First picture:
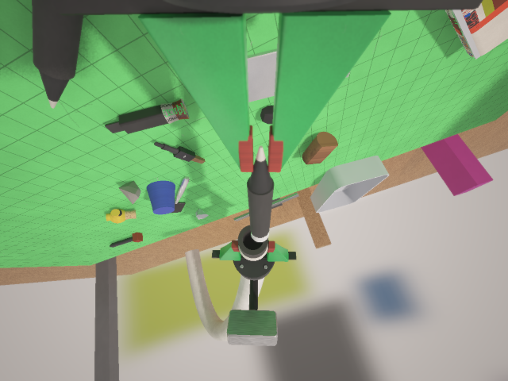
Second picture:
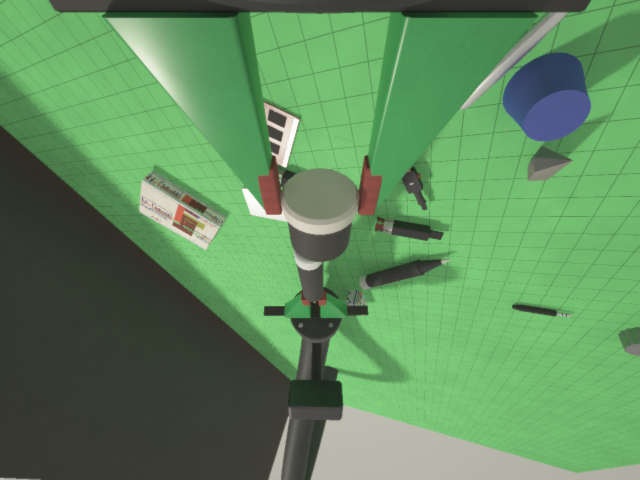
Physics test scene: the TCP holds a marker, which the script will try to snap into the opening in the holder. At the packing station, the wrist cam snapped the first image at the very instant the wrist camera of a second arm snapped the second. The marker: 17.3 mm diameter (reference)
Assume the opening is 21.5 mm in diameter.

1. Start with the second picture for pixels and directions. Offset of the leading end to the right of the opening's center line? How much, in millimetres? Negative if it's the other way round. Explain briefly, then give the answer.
Leading end at [308, 249], opening at [319, 236]
Gap along the axis ≈ 15.4 mm
Pushed straight in, it lands at [307, 233]
Its miss has a component of 12.6 px left
Scale that way ≈ 1.89 px/mm
Offset = 12.6 / 1.89 = 6.7 mm
Final answer: -6.7
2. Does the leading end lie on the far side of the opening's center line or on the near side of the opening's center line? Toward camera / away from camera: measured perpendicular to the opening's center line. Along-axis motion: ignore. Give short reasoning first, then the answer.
The second picture: leading end at [308, 249], opening at [319, 236]
The first picture: leading end at [259, 233], opening at [253, 239]
Let g be the gap along the axis, d the offset away from the second picture's camera, and s the offset to the right in the second picture
s ≈ -6.7 mm
In the second picture it looks 7.5 mm out along the axis: 0.59 g - 0.81 d - 0.03 s = 7.5
In the first picture it looks 4.7 mm out along the axis: 0.22 g + 0.97 d + 0.13 s = 4.7
Solving: g = 15.4 mm, d = 2.2 mm
Final answer: far side
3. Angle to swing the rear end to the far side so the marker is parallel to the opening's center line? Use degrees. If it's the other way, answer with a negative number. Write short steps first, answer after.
Leading end at [308, 249]
50 mm back along its center line: [311, 278]
If it were straight, that would be at [310, 287]
The difference has a component of 8.2 px to the far side
At about 1.23 px/mm, that's 8.2 / 1.23 = 6.7 mm
Its rear end leans asin(6.7 / 50) = 8° that way, so its leading end points to the near side
Final answer: -8
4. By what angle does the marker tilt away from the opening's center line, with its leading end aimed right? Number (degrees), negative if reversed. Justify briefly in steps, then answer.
Leading end at [308, 249]
50 mm back along its center line: [311, 278]
If it were straight, that would be at [310, 287]
The difference has a component of 1.2 px right
At about 1.35 px/mm, that's 1.2 / 1.35 = 0.9 mm
Its rear end leans asin(0.9 / 50) = 1° that way, so its leading end points left
Final answer: -1
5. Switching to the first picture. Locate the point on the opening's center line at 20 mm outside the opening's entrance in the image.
[252, 234]
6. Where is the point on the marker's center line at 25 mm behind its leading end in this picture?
[260, 222]
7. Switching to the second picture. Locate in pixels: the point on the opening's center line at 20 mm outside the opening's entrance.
[319, 256]
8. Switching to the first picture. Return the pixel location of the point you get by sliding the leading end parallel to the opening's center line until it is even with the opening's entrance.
[259, 237]
